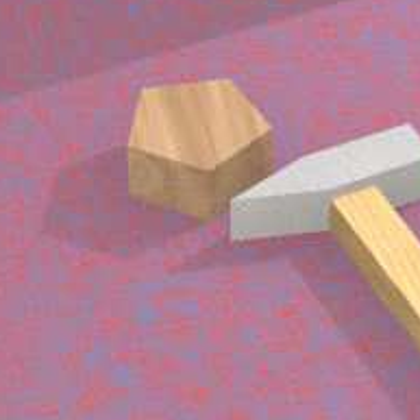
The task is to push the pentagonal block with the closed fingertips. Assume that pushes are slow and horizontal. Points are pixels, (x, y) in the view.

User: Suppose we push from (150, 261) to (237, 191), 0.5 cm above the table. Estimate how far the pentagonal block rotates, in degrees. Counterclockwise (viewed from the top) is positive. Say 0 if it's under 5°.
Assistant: 35

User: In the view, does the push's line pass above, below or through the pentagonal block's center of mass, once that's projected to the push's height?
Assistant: Below it
